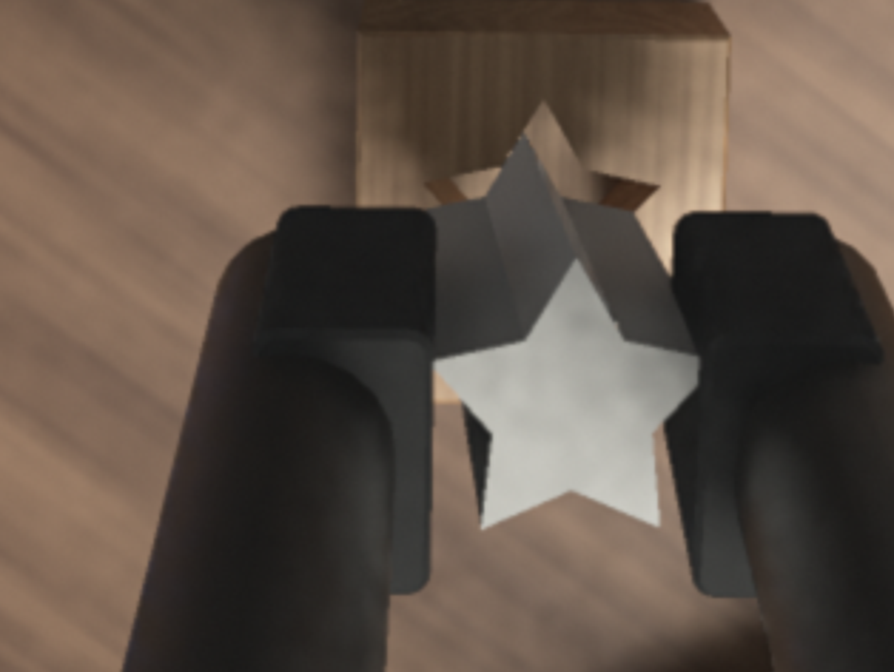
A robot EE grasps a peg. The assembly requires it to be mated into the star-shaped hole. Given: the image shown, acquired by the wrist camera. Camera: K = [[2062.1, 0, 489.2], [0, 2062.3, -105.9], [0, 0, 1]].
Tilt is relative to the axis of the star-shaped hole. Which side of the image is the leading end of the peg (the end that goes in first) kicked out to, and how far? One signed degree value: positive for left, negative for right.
3°
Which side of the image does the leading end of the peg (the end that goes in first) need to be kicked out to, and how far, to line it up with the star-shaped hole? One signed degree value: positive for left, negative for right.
-3°
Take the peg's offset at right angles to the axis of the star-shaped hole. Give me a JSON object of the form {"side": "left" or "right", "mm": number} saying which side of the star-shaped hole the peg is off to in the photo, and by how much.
{"side": "left", "mm": 1.8}
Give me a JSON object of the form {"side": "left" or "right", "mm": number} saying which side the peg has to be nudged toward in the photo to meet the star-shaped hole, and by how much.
{"side": "right", "mm": 1.8}
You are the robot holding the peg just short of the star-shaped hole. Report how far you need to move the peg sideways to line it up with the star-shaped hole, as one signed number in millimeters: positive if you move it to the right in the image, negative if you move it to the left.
+1.8 mm
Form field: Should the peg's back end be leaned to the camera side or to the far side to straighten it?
The back end should be leaned 2° to the far side.
